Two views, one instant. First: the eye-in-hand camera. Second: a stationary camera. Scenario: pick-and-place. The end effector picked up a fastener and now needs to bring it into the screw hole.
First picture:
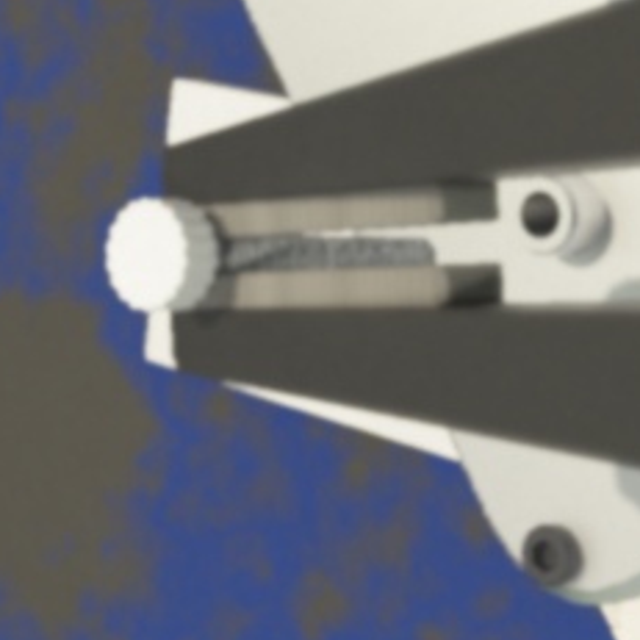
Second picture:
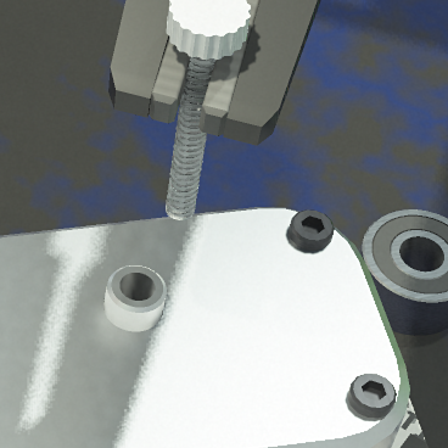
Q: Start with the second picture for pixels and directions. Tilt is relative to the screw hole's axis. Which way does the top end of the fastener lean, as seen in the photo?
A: Left
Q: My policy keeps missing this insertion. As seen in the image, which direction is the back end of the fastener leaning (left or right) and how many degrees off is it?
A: Left, 2.7 degrees
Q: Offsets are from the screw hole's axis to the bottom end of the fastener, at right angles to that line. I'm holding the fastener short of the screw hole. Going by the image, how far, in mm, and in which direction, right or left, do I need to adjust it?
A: 2.6 mm, left
